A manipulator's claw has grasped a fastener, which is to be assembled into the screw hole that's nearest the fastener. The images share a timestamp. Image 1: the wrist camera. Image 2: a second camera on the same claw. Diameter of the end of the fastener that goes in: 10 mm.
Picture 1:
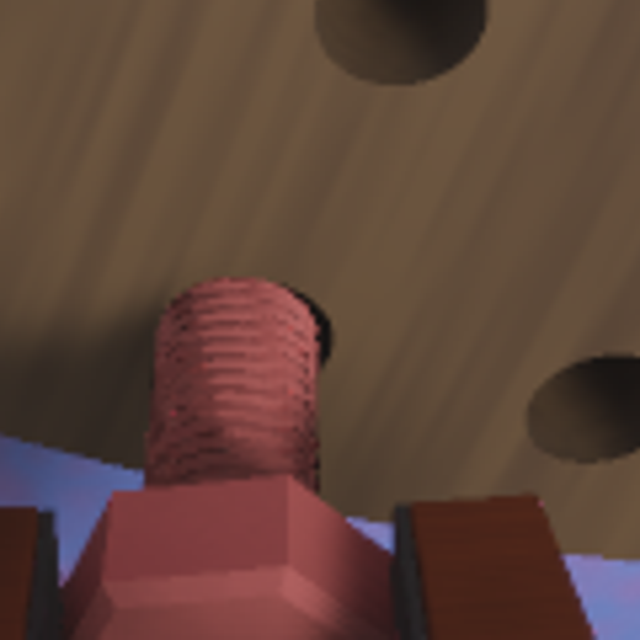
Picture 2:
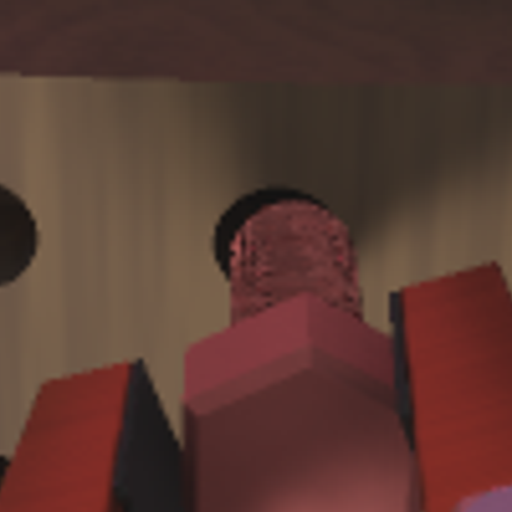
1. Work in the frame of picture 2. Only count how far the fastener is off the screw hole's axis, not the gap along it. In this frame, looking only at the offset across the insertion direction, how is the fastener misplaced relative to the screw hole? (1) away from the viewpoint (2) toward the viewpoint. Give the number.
1
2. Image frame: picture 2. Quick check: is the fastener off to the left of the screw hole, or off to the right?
It's off to the right.
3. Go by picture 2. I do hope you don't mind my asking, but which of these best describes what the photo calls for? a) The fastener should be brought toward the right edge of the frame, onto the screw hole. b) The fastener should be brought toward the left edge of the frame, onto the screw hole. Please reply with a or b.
b
